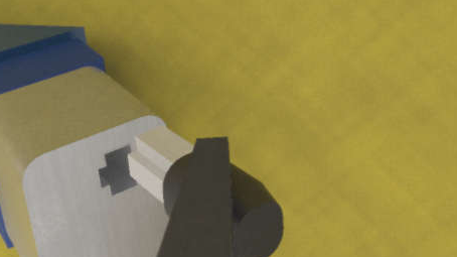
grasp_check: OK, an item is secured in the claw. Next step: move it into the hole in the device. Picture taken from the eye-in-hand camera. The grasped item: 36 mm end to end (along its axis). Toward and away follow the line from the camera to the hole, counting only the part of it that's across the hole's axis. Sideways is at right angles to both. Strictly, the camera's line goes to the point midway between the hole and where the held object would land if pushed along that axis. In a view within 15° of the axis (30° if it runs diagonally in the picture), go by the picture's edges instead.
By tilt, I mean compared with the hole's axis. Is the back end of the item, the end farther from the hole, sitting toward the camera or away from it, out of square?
Away from it
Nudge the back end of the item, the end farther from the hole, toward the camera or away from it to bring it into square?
Toward the camera
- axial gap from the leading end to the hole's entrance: 25.9 mm
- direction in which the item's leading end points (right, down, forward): [-0.62, -0.20, 0.76]
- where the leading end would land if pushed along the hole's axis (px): (103, 110)
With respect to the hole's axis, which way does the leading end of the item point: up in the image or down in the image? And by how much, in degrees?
down, 4.4 deg
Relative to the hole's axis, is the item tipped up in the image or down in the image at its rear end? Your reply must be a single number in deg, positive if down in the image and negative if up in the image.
-4.4
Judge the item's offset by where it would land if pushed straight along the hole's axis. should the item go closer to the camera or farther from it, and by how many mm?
farther from the camera, 15.9 mm
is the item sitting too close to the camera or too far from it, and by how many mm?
too close to the camera, 15.9 mm
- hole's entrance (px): (120, 170)
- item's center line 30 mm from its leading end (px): (238, 218)
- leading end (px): (151, 154)
